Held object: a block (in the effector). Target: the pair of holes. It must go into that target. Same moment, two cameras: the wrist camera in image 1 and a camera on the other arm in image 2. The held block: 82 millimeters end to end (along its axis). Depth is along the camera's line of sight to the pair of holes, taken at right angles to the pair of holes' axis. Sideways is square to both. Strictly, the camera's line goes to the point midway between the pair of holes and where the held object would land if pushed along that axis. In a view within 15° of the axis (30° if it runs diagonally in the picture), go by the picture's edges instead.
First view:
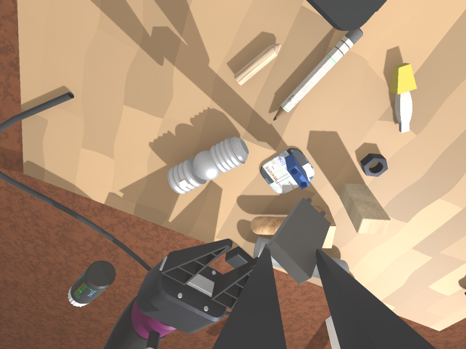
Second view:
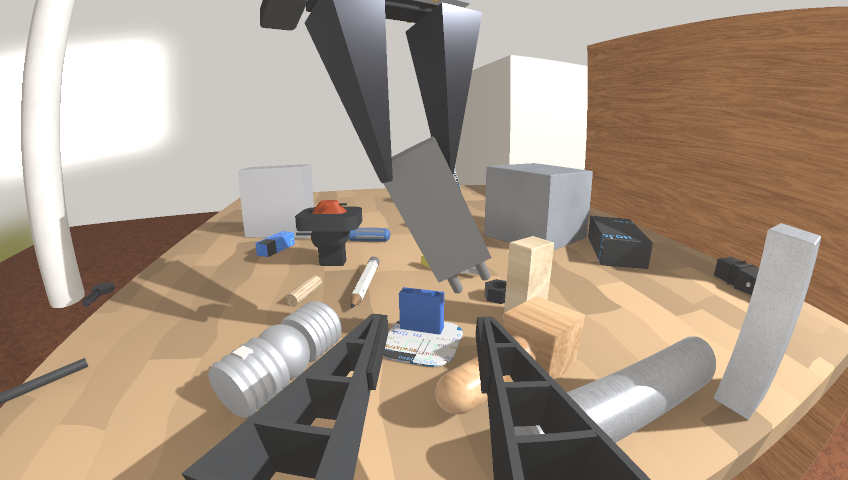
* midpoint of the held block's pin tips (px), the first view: [316, 206]
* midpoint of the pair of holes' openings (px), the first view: [298, 178]
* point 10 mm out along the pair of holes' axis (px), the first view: [300, 184]
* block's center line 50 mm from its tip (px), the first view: [300, 235]
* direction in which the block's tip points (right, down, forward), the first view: [0.51, -0.31, 0.81]
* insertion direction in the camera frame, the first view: [0.08, -0.50, 0.86]
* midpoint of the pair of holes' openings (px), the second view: [421, 292]
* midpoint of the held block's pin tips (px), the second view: [472, 284]
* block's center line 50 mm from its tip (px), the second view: [434, 208]
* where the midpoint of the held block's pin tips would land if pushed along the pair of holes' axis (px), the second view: [472, 299]
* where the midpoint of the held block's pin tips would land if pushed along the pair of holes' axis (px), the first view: [314, 200]
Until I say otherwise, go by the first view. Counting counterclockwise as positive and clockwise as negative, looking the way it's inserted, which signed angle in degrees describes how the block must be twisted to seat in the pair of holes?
-20°
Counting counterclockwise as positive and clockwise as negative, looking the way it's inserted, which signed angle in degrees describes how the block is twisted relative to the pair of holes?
20°
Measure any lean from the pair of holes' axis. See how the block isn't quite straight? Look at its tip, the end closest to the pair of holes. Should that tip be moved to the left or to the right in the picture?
Left
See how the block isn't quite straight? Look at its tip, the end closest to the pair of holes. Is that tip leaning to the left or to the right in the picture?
Right
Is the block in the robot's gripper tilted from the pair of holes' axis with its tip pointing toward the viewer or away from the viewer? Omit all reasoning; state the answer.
away
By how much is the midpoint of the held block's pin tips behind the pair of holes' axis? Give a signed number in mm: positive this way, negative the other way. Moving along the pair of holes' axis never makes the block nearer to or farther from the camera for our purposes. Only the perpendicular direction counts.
29.4
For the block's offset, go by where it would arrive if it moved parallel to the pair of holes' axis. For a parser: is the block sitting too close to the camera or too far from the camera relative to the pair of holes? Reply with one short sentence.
It is too far from the camera.
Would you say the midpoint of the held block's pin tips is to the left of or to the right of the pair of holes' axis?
right
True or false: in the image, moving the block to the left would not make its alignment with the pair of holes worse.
True
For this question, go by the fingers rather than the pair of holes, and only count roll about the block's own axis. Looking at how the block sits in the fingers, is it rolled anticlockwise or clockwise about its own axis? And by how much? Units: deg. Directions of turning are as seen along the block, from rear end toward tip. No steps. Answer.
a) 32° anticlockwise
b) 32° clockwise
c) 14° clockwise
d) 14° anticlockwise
b
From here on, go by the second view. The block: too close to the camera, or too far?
Too close
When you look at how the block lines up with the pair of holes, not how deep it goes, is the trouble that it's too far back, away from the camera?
No
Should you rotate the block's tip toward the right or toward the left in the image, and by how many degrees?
Toward the left, 25°
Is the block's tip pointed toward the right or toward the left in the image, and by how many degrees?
Toward the right, 25°
